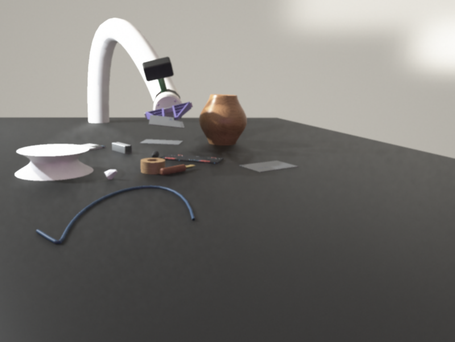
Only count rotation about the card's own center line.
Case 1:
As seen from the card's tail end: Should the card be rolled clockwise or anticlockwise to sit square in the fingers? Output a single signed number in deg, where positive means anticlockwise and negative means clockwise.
-20
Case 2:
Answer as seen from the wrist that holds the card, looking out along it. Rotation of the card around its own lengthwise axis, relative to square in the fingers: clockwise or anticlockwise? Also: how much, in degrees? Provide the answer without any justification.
Anticlockwise, 20°
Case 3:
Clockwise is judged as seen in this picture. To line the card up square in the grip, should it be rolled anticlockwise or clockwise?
Anticlockwise
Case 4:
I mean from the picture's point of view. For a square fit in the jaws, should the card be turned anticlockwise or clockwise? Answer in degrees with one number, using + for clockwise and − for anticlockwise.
-20
